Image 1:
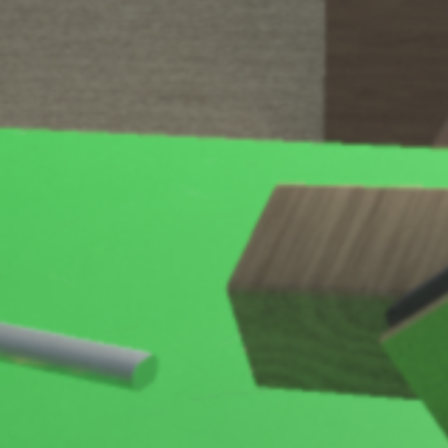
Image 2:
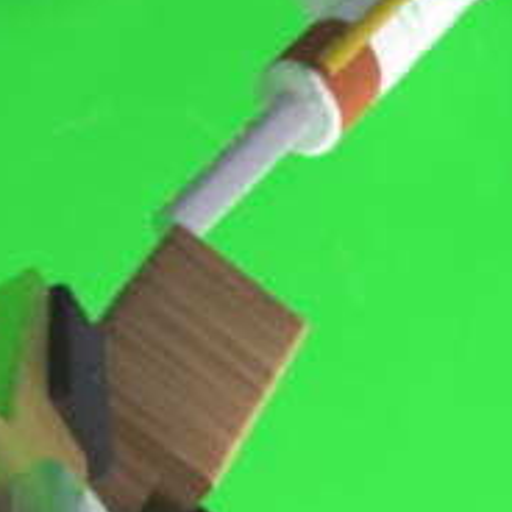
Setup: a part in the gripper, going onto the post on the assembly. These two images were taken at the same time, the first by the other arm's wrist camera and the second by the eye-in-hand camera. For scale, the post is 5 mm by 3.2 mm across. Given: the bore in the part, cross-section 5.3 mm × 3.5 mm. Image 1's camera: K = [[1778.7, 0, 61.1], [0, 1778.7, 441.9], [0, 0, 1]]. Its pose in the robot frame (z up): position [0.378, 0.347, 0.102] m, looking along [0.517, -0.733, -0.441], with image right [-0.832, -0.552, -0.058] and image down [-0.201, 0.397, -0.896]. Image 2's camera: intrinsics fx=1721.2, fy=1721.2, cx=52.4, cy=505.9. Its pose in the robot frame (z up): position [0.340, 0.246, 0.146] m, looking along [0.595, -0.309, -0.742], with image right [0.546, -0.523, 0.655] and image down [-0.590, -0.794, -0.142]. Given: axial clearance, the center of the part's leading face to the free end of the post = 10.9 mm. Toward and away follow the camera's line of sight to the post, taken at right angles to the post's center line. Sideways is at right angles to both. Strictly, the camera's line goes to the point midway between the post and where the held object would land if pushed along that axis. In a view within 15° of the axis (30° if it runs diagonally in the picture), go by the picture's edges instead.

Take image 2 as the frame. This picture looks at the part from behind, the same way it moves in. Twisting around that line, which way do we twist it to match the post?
Clockwise.

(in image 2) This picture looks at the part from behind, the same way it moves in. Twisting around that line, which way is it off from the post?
Counterclockwise.
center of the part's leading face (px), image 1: x=265, y=285
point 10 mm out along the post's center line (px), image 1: x=233, y=391

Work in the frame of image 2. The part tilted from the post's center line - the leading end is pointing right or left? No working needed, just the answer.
left

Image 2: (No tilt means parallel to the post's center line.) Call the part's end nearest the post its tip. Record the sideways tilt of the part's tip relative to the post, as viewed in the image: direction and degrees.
Left, 7°
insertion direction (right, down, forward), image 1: [-0.83, -0.20, 0.52]

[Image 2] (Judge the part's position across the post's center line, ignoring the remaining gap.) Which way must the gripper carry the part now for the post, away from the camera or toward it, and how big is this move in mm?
Away from the camera, 7.1 mm.
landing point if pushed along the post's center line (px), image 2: x=263, y=253
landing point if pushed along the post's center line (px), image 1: x=168, y=268
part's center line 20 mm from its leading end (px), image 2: x=119, y=447
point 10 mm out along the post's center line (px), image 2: x=116, y=284
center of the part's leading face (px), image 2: x=208, y=311
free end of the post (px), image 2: x=169, y=233
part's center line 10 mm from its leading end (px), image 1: x=363, y=290
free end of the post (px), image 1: x=145, y=372
